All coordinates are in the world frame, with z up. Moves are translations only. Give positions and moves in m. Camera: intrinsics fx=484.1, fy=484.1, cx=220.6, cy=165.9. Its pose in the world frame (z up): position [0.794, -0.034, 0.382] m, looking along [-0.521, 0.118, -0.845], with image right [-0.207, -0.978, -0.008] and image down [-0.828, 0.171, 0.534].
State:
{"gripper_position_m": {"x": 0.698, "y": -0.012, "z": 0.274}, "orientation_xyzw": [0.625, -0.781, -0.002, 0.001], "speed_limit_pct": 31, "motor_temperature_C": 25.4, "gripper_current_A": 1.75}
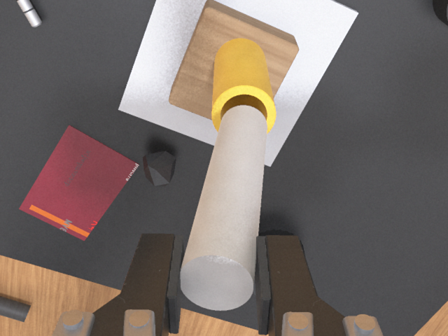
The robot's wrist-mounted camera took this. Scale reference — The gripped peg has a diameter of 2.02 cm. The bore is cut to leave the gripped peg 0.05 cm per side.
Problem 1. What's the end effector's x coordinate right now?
0.698
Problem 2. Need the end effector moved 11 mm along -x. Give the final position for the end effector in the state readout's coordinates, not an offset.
{"x": 0.687, "y": -0.012, "z": 0.274}
